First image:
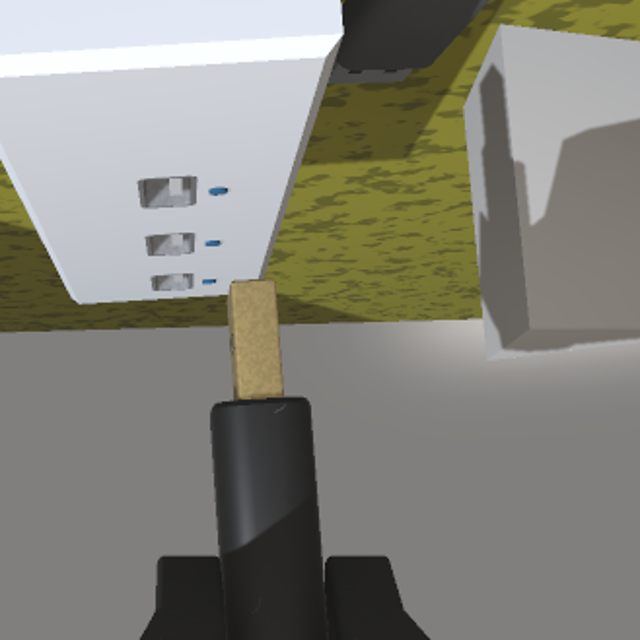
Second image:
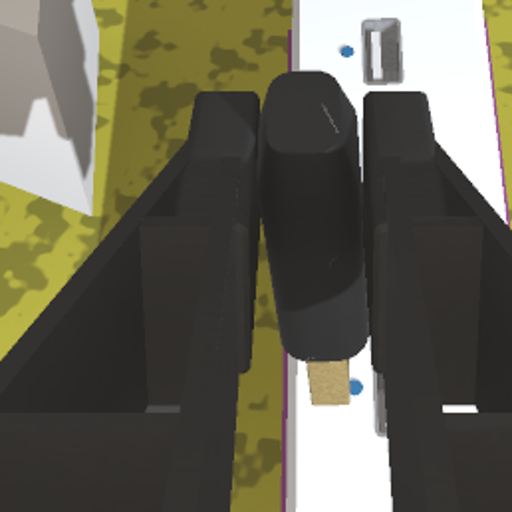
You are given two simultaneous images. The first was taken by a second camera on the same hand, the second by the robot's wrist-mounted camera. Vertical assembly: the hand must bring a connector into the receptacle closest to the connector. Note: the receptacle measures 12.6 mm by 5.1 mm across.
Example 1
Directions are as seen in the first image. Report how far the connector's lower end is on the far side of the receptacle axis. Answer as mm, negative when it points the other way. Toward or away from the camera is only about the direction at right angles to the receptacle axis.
-2
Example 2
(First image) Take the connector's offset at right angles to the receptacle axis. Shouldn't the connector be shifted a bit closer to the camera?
No
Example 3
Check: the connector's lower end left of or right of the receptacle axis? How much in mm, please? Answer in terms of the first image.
Right, 8 mm
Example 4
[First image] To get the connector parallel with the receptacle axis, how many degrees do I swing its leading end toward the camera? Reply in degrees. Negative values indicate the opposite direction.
0
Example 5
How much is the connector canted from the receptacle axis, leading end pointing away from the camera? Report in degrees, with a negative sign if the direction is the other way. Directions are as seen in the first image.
0
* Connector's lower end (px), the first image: (250, 288)
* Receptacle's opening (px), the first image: (167, 192)
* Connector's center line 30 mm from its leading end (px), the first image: (271, 581)
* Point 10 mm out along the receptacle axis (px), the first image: (173, 285)
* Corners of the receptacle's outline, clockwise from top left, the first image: (142, 179), (191, 176), (191, 204), (145, 207)
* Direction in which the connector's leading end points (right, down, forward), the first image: [-0.06, -0.99, 0.13]
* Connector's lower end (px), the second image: (330, 360)
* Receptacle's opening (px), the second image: (397, 386)
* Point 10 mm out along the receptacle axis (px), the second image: (395, 346)
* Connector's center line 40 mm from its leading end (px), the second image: (308, 154)
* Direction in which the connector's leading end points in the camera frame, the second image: [0.06, 0.68, 0.73]
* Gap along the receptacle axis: 11 mm
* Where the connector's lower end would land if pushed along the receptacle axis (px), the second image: (335, 406)
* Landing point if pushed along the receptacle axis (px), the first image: (242, 182)
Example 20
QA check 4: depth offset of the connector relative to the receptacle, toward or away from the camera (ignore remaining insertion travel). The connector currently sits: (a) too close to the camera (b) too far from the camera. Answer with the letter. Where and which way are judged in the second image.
a
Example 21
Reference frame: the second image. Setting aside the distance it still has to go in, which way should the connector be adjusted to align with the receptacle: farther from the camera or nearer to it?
Farther
